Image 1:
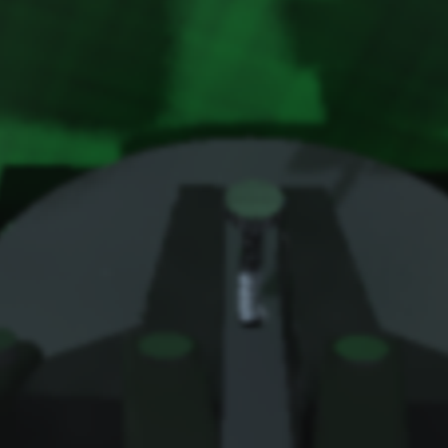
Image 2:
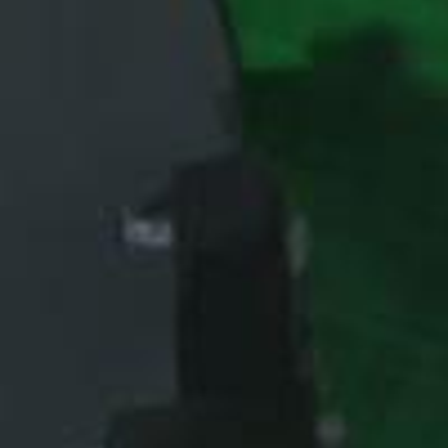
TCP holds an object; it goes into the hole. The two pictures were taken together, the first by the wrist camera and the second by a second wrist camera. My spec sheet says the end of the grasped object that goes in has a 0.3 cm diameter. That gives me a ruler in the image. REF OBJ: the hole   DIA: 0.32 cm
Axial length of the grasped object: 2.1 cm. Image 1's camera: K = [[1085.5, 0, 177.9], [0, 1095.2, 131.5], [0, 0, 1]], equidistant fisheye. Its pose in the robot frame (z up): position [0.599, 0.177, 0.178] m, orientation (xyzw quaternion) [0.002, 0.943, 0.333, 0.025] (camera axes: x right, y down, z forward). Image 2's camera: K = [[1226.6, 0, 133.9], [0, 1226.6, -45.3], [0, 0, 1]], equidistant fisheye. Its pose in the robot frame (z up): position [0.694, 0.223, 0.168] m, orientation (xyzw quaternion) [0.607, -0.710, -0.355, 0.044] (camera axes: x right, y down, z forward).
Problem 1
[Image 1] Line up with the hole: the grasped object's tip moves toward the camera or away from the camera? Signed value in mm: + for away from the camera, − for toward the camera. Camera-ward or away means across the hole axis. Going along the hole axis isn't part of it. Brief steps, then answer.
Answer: Image 1: leading end at (249, 313), hole at (252, 316)
Image 2: leading end at (133, 232), hole at (124, 228)
Let g be the gap along the axis, d the offset away from image 1's camera, and s the offset to the right in image 1
s ≈ -0.4 mm
In image 1 it looks 0.4 mm out along the axis: 0.66 g + 0.75 d = 0.4
In image 2 it looks 0.4 mm across the axis (down is positive): -0.72 d + 0.69 s = 0.4
Solving: g = 1.7 mm, d = -0.9 mm
Final answer: 0.9
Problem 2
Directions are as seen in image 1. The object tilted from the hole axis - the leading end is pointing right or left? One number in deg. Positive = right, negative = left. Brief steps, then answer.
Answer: Leading end at (249, 313)
20 mm back along its center line: (254, 202)
If it were straight, that would be at (253, 204)
The difference has a component of 0.7 px right
At about 8.09 px/mm, that's 0.7 / 8.09 = 0.1 mm
Its rear end leans asin(0.1 / 20) = 0° that way
Final answer: 0
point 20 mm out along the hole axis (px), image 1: (256, 210)
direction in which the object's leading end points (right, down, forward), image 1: [0.01, 0.79, 0.61]
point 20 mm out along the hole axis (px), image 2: (280, 242)
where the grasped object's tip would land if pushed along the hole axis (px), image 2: (120, 231)
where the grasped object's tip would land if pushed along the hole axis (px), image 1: (249, 321)
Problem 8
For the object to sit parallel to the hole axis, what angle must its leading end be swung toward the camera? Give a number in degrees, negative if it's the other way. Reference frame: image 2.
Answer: -1
